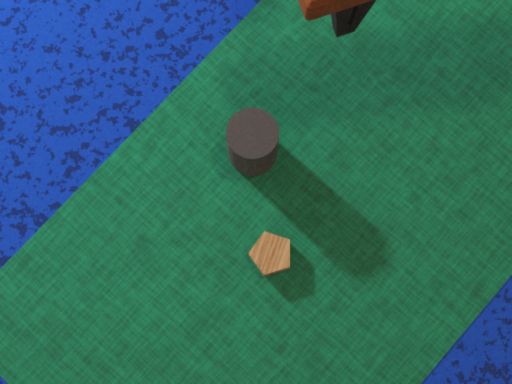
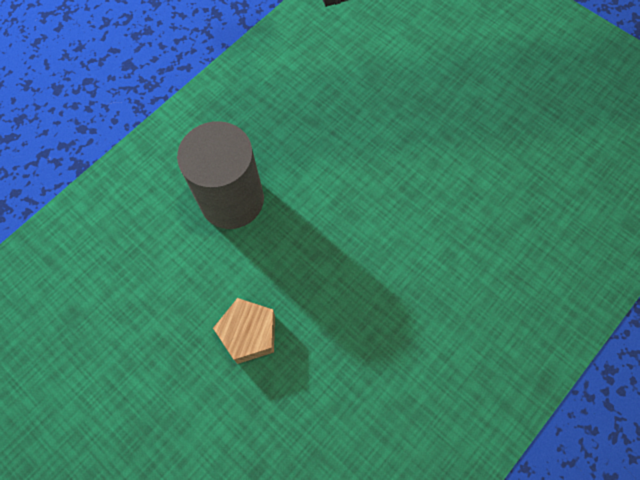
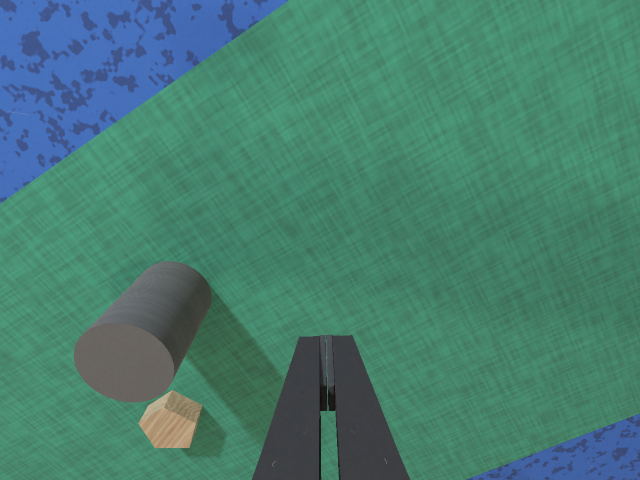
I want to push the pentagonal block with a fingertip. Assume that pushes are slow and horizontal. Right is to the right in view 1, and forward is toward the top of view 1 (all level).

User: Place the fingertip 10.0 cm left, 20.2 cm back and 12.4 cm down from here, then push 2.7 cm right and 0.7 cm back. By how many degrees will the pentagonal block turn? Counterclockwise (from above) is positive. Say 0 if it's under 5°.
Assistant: 17
